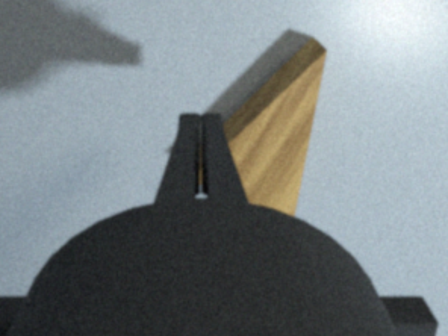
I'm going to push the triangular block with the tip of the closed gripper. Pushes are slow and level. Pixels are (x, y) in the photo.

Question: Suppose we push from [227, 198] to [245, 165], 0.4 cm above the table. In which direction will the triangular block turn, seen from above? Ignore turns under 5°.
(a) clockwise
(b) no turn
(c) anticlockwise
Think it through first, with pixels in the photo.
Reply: In the photo, it goes mostly up.
The center of mass is at [265, 142]. Projected to the push's height, it's at [262, 135].
The push's line passes through the center of mass.
Pushing up, through the center of mass, slides it with almost no turn.
Answer: b
